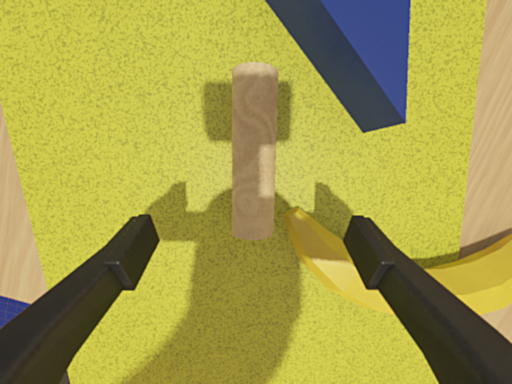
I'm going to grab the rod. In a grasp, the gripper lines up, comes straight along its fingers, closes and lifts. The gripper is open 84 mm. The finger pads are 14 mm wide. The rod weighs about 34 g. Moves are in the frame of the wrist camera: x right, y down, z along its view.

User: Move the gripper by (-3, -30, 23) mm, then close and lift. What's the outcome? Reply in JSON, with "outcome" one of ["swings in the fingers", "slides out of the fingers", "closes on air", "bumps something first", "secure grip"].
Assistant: {"outcome": "slides out of the fingers"}

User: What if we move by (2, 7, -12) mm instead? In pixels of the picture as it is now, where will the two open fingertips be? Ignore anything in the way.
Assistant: (146, 252) and (365, 252)

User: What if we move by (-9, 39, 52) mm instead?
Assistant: (181, 270) and (300, 270)

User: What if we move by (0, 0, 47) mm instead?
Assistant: (190, 215) and (315, 215)

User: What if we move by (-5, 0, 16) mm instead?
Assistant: (161, 222) and (322, 222)
